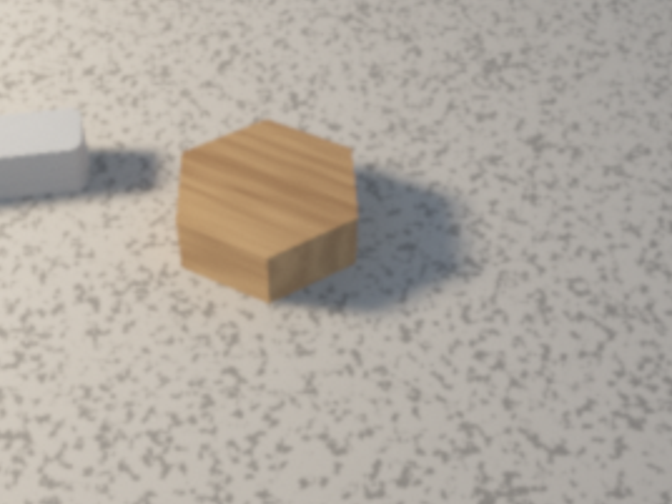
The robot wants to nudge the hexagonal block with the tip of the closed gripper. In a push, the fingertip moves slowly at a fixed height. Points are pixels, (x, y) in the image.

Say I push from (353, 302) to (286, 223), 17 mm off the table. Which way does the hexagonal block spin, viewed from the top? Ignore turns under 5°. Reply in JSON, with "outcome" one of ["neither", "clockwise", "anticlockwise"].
{"outcome": "neither"}
